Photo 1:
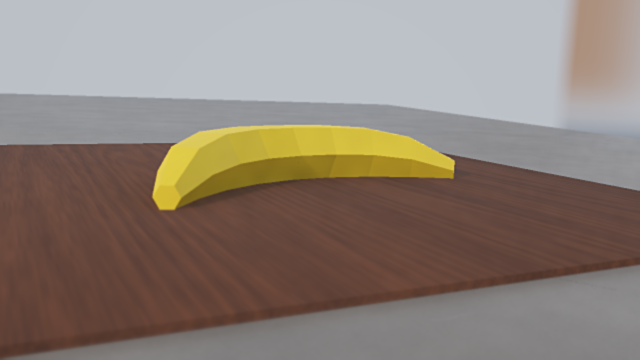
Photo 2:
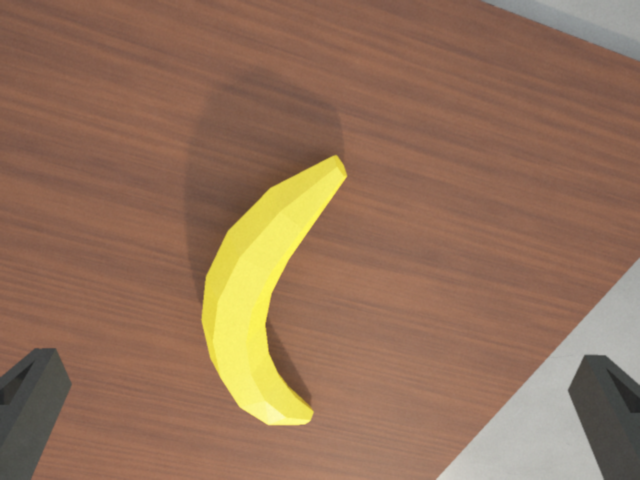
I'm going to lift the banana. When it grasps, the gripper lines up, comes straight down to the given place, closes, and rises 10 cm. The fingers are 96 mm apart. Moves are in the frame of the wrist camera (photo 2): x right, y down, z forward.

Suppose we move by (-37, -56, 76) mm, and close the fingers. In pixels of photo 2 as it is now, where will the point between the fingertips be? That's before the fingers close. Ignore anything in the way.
(206, 144)

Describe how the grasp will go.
The fingers miss it, and close on air.
